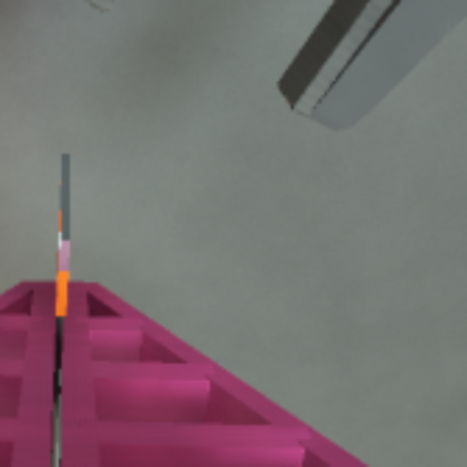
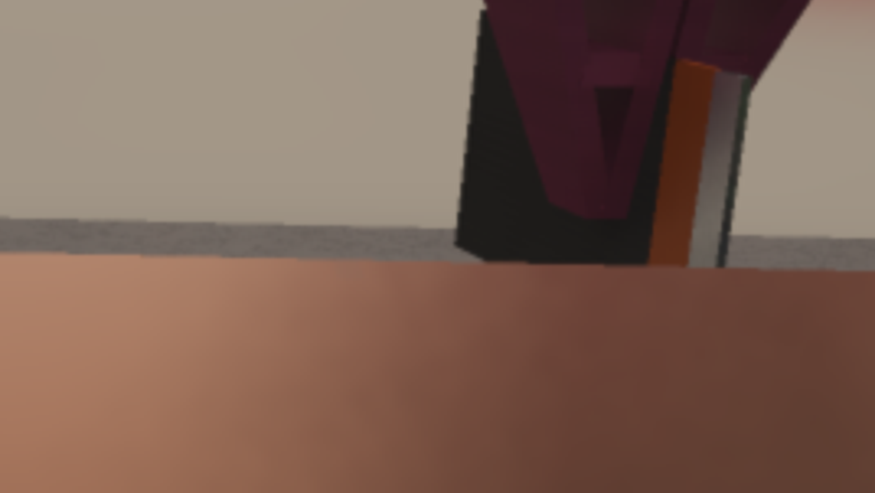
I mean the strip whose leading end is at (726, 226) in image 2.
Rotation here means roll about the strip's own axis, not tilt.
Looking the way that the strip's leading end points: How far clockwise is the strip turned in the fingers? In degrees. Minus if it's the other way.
0
